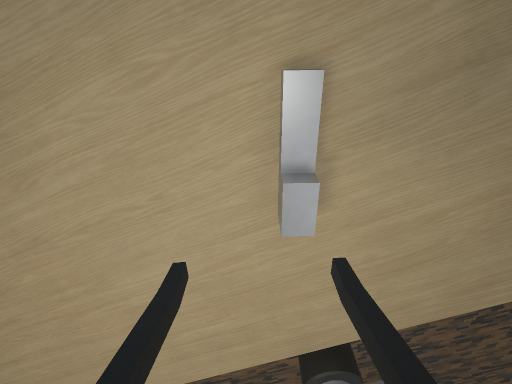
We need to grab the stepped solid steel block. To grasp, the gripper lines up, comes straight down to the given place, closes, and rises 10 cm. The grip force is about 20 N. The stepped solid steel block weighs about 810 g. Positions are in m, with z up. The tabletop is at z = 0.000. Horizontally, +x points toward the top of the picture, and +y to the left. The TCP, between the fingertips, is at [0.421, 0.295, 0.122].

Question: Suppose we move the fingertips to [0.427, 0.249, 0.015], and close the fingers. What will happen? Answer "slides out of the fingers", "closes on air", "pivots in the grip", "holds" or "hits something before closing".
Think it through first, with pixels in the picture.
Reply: Open fingertips: [264, 178] and [351, 175]
Their height above the table: 0.015 m
Way in: clear.
The fingers overlap it by 0.023 m from their tips.
Width at the pads: 0.030 m
Once gripped, the pads press on it head-on.
Weight: about 810 g
Center of mass: [297, 169], 0.006 m horizontally from the middle of where it's gripped
The pads can hold that.
Answer: holds

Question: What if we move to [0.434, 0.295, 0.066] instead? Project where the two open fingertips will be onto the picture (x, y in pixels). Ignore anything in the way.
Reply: [202, 198] and [312, 195]

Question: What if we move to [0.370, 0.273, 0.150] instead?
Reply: [227, 378] and [373, 374]
